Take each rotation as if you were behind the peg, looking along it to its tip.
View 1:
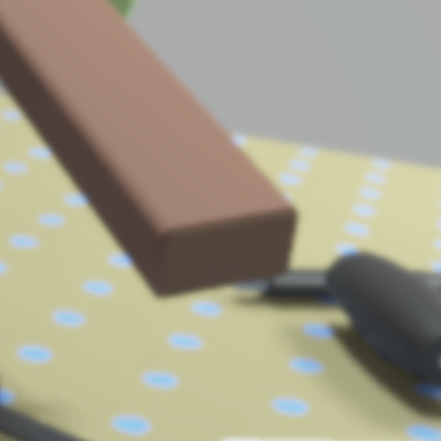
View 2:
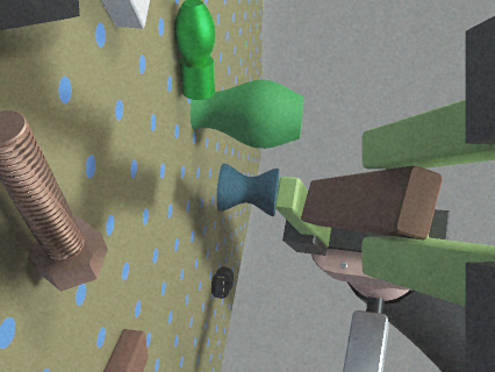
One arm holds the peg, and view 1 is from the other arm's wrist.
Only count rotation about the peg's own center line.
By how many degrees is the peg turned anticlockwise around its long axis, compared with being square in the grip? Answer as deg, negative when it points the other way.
-16
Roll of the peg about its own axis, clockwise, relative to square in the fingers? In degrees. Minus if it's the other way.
16
